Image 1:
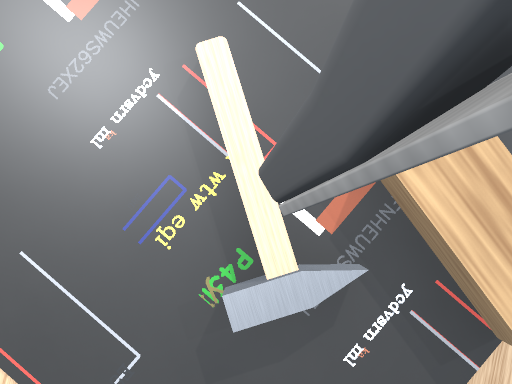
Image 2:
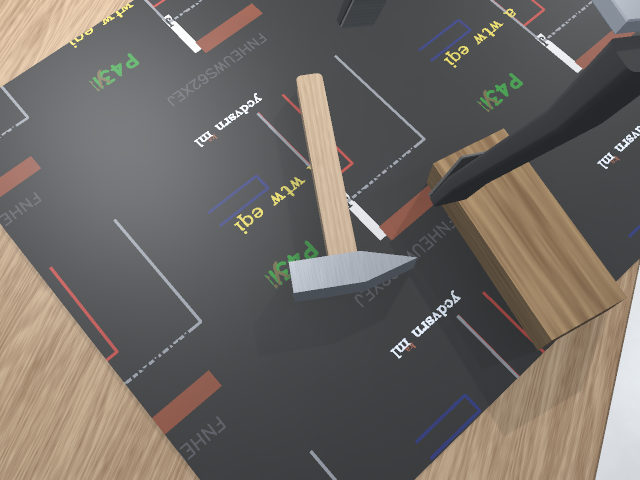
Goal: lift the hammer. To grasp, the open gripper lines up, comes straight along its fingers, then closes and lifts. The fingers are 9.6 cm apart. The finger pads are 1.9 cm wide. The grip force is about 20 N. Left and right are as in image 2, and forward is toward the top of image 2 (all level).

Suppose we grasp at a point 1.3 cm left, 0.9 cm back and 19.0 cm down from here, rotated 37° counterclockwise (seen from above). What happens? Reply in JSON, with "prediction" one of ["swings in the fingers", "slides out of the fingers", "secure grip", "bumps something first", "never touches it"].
{"prediction": "slides out of the fingers"}
